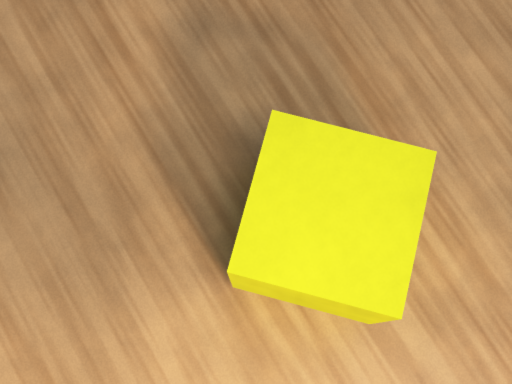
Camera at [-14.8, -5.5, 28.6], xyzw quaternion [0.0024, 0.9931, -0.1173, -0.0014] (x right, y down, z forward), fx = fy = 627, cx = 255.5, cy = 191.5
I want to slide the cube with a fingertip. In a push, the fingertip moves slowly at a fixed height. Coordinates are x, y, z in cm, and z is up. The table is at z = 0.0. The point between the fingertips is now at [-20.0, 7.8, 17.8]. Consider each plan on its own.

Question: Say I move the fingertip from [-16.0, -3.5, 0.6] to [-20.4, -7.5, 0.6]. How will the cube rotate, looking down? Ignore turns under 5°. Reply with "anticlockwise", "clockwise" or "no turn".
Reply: anticlockwise

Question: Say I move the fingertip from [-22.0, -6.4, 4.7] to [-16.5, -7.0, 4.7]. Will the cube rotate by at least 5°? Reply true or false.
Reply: true

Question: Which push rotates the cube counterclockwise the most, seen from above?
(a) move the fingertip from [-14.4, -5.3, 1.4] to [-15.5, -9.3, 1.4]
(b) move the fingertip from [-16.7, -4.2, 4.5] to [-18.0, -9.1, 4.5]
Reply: (b)
